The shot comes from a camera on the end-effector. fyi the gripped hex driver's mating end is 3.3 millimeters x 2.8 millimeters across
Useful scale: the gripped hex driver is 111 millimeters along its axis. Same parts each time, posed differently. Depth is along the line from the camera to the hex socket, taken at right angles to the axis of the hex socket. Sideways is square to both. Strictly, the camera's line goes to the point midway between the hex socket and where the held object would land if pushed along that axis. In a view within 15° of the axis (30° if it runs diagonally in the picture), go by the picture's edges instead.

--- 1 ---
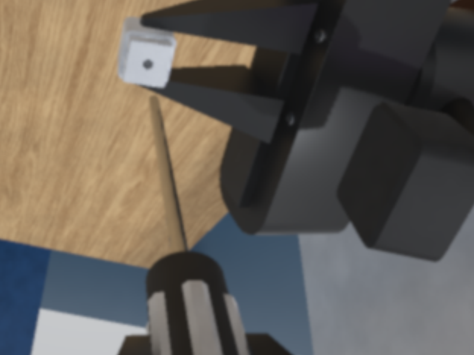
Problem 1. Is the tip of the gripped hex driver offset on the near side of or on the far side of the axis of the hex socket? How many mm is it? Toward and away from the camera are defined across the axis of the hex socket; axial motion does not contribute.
Far side, 0.1 mm
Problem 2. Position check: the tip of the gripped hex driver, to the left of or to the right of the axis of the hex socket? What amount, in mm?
Left, 0.1 mm
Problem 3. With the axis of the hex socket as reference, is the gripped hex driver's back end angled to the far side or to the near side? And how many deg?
0°
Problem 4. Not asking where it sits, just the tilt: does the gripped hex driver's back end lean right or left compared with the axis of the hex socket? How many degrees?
0°
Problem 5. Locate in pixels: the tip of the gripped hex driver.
(153, 99)

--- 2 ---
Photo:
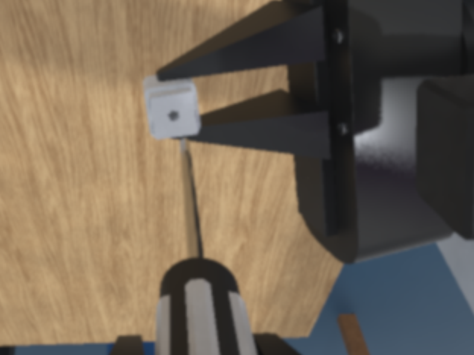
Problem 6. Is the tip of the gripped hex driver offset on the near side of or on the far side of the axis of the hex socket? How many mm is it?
Far side, 1.6 mm
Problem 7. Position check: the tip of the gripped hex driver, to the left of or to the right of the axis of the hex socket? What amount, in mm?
Right, 1.1 mm
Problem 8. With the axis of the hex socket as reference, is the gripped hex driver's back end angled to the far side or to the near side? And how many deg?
Near side, 2°
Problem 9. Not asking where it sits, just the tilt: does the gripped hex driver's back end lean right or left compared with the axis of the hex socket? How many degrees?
Left, 4°
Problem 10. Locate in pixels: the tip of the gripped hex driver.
(184, 142)

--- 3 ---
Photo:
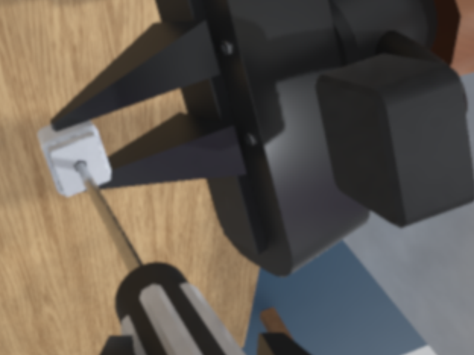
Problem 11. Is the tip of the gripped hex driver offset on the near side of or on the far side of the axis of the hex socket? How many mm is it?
Near side, 0.1 mm
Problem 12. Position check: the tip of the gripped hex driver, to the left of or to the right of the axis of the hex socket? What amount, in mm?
Left, 0.1 mm
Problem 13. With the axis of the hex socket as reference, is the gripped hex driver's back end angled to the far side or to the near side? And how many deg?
0°
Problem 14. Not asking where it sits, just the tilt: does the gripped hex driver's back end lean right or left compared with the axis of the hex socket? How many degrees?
0°
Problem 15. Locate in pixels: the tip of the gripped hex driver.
(80, 166)

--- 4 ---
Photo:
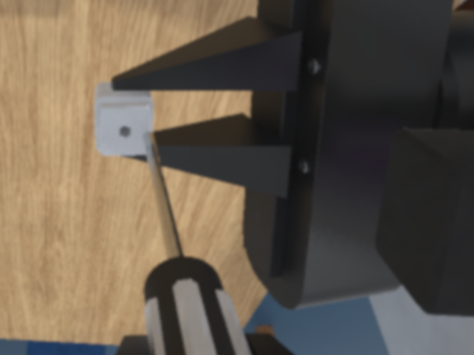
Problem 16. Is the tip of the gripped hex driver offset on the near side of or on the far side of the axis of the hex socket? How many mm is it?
Far side, 2.4 mm
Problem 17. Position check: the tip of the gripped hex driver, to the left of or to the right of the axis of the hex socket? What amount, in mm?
Right, 6.9 mm
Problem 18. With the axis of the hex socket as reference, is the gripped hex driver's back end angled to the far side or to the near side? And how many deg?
0°
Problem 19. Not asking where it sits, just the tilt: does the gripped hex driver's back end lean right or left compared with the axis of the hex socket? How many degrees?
0°
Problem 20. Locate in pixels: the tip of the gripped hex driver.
(148, 135)

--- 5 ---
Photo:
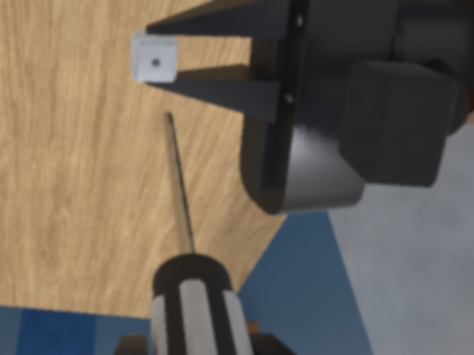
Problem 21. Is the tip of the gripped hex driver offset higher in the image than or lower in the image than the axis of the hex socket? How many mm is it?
Lower, 2.2 mm
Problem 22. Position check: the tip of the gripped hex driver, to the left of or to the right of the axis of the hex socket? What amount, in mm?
Left, 2.4 mm
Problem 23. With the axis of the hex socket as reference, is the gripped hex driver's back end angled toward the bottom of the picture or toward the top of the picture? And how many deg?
Down, 5°
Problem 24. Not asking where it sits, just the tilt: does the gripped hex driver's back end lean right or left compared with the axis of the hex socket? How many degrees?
Left, 3°
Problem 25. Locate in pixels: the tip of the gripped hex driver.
(167, 115)

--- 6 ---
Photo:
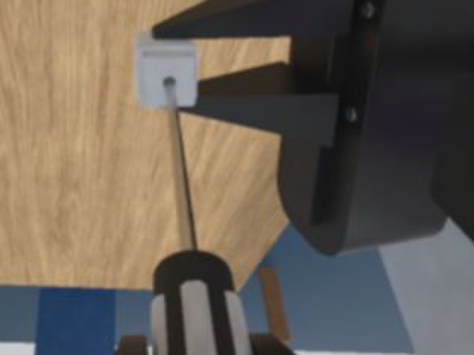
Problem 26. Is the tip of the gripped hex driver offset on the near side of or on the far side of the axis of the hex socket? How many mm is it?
Far side, 1.3 mm
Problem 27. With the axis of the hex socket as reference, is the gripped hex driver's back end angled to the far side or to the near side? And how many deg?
Far side, 4°
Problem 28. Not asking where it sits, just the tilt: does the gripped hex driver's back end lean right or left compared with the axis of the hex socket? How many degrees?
Left, 5°
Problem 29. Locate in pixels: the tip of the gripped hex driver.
(169, 87)

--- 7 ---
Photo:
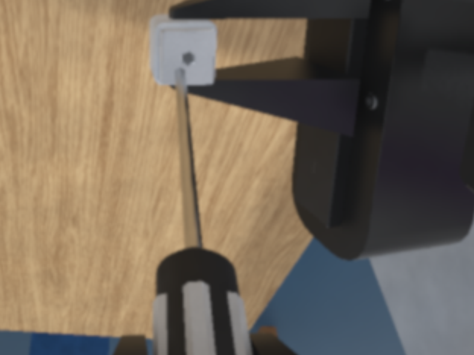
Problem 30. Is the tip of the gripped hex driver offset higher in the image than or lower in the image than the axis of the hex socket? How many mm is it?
Lower, 3.9 mm
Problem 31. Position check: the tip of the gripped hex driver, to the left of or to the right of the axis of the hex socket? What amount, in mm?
Left, 2.3 mm
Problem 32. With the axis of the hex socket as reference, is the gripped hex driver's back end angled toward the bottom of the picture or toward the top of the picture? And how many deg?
Down, 15°
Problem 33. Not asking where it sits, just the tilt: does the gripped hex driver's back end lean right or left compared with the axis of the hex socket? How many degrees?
Left, 5°
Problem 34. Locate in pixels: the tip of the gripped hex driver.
(179, 72)

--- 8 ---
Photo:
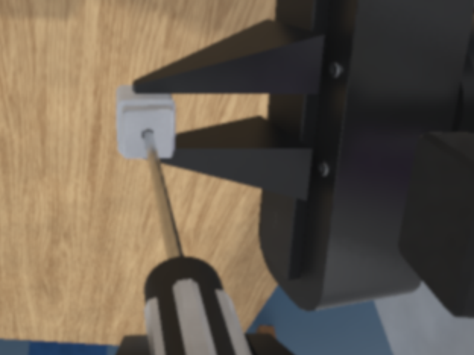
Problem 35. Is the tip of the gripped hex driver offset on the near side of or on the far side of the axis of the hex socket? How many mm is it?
0.0 mm
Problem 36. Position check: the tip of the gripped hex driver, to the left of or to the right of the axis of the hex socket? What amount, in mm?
0.0 mm
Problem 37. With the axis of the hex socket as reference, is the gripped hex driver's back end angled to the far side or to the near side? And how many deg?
0°
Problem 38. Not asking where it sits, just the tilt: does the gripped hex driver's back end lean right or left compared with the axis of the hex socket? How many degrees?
0°
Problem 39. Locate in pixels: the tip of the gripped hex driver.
(148, 135)
